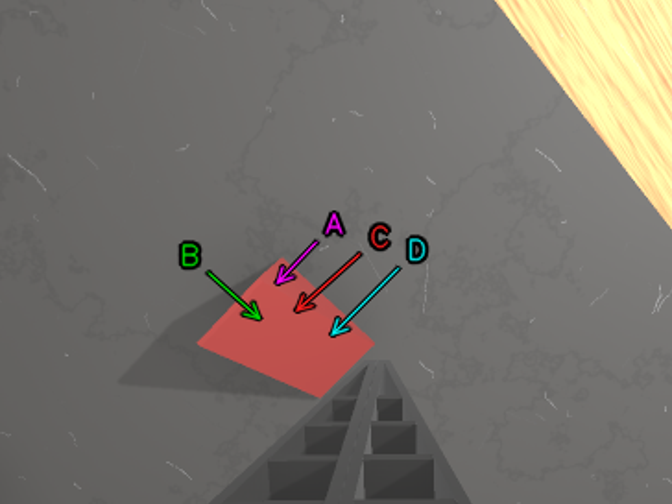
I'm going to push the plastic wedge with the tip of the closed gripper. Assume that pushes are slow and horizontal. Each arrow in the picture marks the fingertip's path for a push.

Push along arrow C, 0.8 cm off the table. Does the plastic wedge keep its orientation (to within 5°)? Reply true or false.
true
